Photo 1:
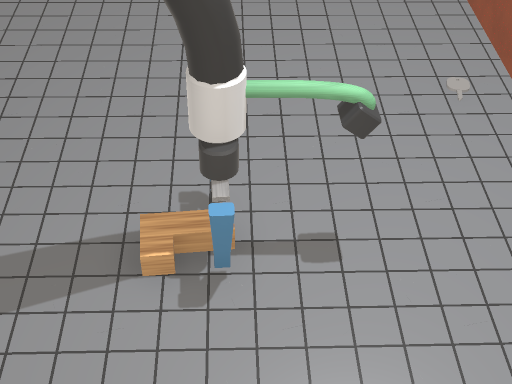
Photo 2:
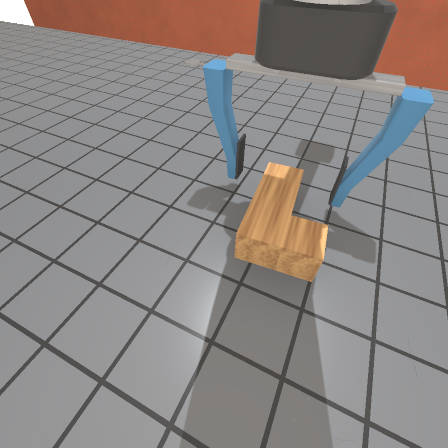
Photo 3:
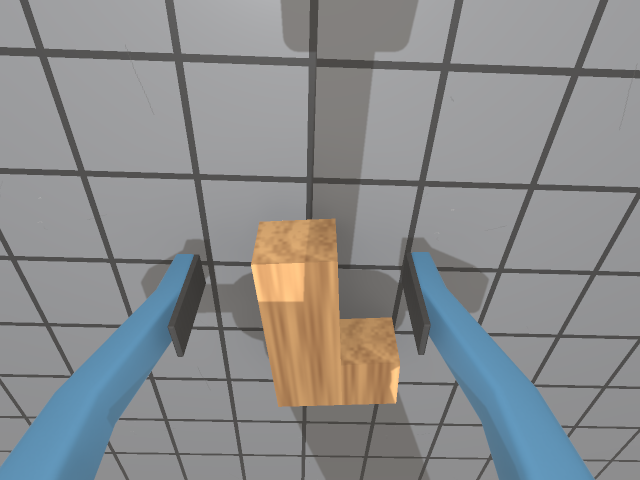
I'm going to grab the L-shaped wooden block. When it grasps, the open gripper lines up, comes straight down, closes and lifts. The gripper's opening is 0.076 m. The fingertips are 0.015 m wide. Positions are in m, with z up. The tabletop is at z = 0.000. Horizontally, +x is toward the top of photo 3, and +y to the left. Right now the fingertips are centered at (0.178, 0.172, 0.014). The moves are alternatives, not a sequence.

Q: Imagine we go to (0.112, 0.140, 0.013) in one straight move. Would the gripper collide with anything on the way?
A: Yes.

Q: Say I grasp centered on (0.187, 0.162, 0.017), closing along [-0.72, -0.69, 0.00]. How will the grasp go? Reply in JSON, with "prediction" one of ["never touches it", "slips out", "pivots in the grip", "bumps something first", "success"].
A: {"prediction": "slips out"}

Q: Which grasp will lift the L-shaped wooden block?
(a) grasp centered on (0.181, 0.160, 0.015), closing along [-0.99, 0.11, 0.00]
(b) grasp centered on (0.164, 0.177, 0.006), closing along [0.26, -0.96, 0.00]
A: (b)

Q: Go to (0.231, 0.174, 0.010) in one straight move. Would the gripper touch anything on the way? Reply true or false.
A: false

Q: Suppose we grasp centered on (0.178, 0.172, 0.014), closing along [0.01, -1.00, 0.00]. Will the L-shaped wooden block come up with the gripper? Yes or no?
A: Yes

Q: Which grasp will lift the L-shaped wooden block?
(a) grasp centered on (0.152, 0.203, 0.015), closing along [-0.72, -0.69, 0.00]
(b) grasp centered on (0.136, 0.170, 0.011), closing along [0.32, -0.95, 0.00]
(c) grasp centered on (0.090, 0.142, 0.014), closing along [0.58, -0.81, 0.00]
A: (b)
